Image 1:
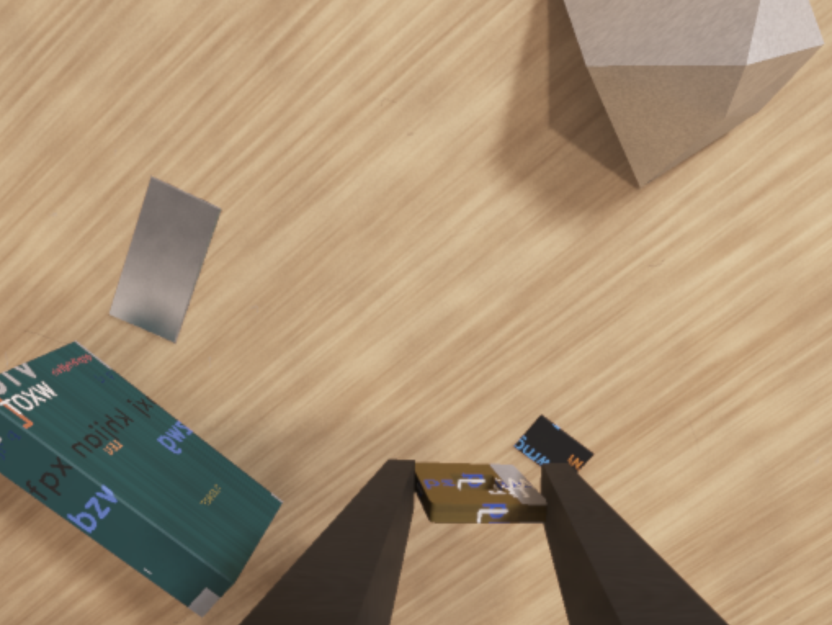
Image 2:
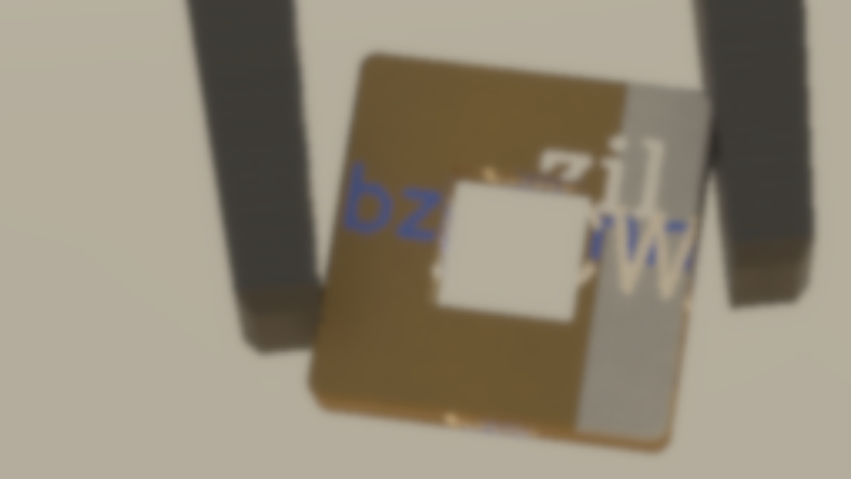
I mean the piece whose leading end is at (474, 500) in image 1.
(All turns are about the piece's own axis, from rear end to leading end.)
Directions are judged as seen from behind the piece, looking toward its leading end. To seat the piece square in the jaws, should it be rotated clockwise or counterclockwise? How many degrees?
14° clockwise
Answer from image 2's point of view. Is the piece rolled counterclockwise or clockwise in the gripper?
Clockwise
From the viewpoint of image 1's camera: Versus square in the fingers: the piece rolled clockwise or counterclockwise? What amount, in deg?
14° counterclockwise
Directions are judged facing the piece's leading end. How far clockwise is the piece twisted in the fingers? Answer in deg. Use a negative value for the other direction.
14
